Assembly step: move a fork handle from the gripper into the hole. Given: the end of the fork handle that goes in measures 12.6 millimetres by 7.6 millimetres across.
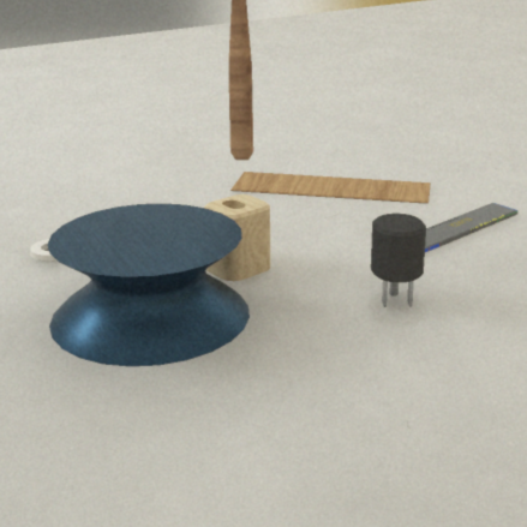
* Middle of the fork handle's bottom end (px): (242, 159)
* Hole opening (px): (233, 204)
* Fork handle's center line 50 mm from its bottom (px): (240, 60)
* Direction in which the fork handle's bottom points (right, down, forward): [0.01, 0.99, 0.15]
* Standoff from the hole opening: 24.3 mm
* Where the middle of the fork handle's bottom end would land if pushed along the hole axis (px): (242, 204)

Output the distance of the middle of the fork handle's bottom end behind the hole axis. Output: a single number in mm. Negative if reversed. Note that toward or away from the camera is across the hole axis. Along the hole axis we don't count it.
0.1

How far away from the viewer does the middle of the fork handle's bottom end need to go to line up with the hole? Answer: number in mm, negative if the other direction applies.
-0.1

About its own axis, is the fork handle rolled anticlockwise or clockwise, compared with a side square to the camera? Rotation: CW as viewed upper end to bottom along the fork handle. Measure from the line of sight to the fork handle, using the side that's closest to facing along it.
Clockwise

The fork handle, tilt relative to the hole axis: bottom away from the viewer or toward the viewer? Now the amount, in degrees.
Toward, 12°

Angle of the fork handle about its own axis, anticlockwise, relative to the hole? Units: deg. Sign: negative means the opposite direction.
21

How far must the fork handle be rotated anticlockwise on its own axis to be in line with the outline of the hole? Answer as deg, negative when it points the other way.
-21
